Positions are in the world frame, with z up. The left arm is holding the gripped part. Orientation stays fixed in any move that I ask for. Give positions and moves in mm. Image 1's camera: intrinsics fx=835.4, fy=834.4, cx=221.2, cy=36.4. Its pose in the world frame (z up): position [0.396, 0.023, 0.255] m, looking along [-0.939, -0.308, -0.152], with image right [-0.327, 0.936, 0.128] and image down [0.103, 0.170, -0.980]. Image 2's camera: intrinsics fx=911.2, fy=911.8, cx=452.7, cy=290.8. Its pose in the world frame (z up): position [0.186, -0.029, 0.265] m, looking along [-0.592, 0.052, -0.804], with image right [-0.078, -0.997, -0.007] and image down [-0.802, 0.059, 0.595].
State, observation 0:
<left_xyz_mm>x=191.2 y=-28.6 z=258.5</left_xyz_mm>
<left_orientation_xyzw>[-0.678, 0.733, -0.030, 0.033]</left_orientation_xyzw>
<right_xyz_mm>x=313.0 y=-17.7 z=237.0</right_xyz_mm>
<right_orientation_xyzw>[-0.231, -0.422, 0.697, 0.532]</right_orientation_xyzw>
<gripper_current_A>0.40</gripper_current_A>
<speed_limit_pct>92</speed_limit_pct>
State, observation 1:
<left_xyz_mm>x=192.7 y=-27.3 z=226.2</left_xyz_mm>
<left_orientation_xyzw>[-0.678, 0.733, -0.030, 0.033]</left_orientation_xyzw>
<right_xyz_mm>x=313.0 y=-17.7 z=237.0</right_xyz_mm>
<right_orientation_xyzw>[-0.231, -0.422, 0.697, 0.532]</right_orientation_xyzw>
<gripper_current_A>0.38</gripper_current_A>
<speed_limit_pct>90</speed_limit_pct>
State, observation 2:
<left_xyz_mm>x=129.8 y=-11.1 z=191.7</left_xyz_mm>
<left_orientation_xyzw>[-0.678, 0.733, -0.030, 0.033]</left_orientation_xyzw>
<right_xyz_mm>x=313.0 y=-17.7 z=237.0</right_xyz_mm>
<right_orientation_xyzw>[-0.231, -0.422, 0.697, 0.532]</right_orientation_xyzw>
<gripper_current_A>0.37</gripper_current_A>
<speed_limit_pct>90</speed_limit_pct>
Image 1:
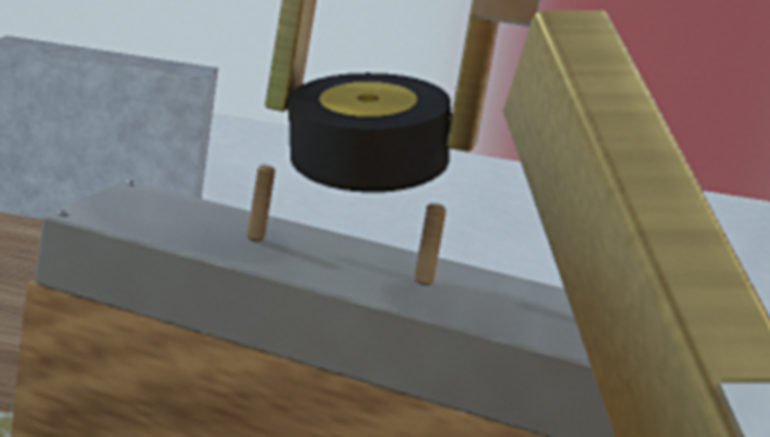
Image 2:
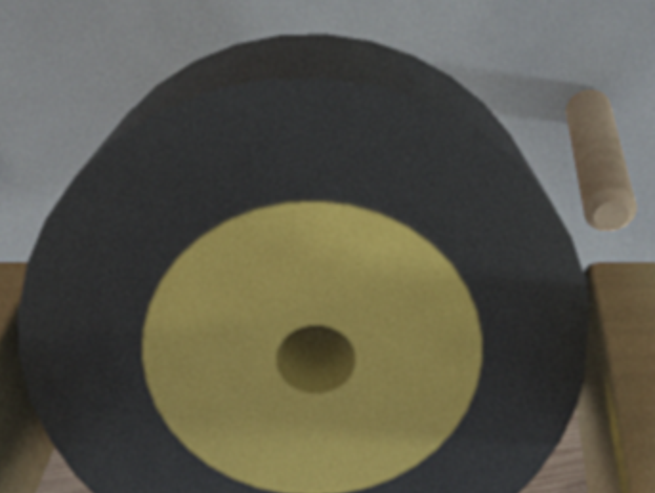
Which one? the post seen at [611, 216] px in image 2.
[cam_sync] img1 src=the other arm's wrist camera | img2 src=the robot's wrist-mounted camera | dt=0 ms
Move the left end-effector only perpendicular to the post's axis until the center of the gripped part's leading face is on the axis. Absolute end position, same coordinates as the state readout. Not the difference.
x=126.3 y=-44.8 z=191.4

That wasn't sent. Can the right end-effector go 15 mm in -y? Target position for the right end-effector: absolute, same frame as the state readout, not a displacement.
x=313.0 y=-32.7 z=237.0

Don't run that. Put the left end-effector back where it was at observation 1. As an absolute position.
x=192.7 y=-27.3 z=226.2
